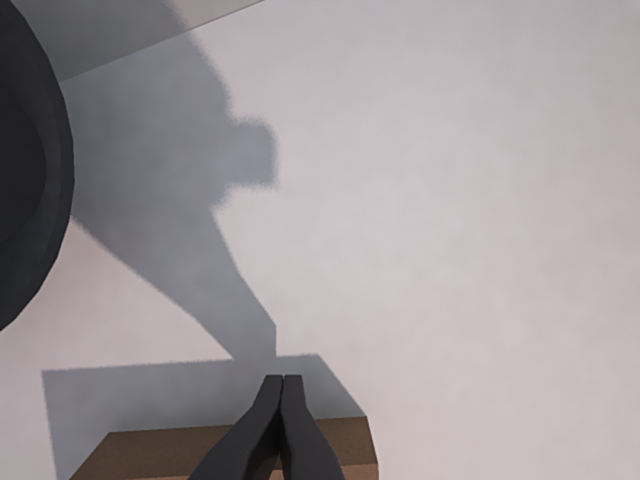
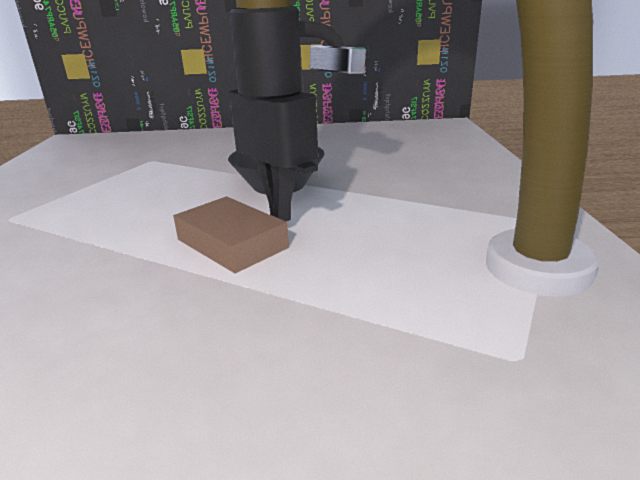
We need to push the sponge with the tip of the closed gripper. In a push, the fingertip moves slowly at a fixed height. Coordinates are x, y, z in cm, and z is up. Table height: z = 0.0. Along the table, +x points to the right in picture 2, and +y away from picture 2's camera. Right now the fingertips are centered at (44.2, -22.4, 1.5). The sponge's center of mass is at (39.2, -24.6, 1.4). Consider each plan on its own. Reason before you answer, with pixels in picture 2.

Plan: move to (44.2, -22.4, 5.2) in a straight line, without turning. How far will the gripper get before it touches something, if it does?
Path of the gripper's tip: (281, 220) to (278, 187)
Height above the table: 1.5 cm to 5.2 cm
Nothing is in the way.
Answer: All the way

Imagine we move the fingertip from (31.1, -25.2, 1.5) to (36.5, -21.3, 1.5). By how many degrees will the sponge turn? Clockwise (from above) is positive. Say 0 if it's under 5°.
Center of mass: (230, 231)
Path: (150, 236) to (210, 218)
Looking along the push, its line passes 4.2 cm left of the center of mass.
Pushing on the left turns it clockwise.
Answer: 32
